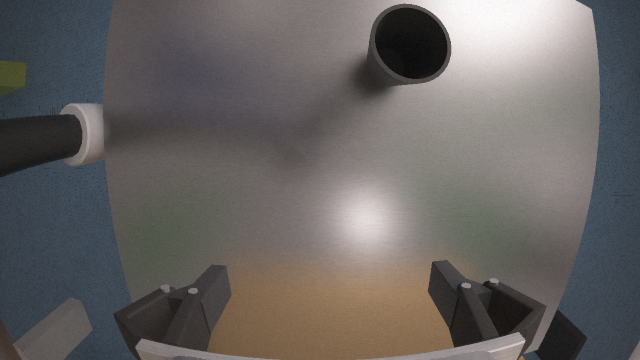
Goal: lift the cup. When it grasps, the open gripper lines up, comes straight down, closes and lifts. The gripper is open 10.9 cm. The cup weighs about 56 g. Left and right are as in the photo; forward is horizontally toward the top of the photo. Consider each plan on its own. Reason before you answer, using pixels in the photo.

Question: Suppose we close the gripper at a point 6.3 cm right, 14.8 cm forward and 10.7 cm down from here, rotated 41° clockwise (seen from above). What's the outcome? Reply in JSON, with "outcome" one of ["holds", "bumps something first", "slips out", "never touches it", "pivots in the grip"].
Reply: Open fingertips: (353, 8) and (449, 90)
Their height above the table: 6.8 cm
Way in: clear.
The fingers overlap it by 2.8 cm from their tips.
Width at the pads: 6.4 cm
Once gripped, the pads press on it head-on.
Weight: about 56 g
Center of mass: (397, 56), 0.3 cm horizontally from the middle of where it's gripped
The pads can hold that.
Answer: {"outcome": "holds"}

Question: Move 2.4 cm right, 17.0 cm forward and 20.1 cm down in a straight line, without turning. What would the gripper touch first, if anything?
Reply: Path of the gripper's tip: (329, 283) to (348, 48)
Height above the table: 17.6 cm to -2.5 cm
After 15.4 cm, a finger hits the cup at (422, 82).
Answer: The cup

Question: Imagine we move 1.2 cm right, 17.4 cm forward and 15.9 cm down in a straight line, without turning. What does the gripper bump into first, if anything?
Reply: Path of the gripper's tip: (329, 283) to (339, 35)
Height above the table: 17.6 cm to 1.7 cm
After 13.9 cm, a finger hits the cup at (412, 82).
Answer: The cup

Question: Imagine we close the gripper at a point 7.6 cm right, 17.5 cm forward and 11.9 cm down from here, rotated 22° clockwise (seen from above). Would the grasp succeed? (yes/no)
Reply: Open fingertips: (356, 2) and (463, 50)
Their height above the table: 5.6 cm
Way in: clear.
The fingers overlap it by 4.0 cm from their tips.
They meet a corner or a slope.
That's too steep for friction to hold.
Answer: no

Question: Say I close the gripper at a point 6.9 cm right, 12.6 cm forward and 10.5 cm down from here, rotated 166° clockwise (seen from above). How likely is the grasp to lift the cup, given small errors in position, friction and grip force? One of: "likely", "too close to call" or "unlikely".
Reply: Open fingertips: (348, 86) and (464, 62)
Their height above the table: 7.1 cm
Way in: clear.
The fingers overlap it by 2.6 cm from their tips.
Width at the pads: 6.0 cm
Once gripped, the pads press on it about 20° from head-on.
Weight: about 56 g
Center of mass: (397, 56), 2.2 cm horizontally from the middle of where it's gripped
The pads can hold that.
Answer: likely

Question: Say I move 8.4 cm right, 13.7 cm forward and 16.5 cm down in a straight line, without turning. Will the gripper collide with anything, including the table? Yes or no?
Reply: Path of the gripper's tip: (329, 283) to (408, 72)
Height above the table: 17.6 cm to 1.1 cm
After 20.4 cm, the body of the gripper hits the cup at (375, 56).
Answer: Yes
